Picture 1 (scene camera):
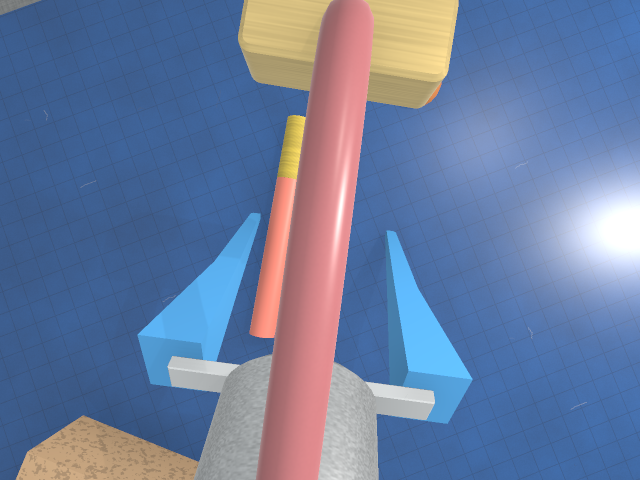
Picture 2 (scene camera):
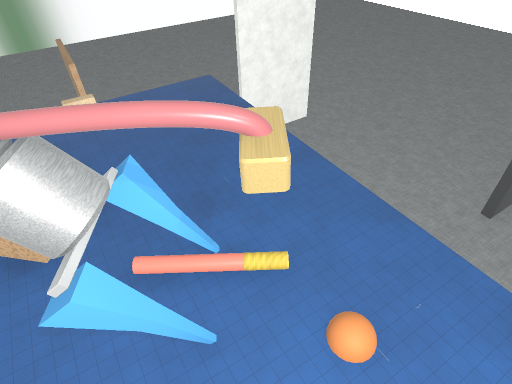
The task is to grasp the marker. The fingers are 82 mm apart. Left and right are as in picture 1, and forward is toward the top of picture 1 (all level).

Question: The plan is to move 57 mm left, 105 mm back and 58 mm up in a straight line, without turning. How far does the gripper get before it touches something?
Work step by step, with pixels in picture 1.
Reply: Path of the gripper's tip: [323, 224] to [208, 426]
Height above the table: 5 mm to 63 mm
Nothing is in the way.
Answer: All the way
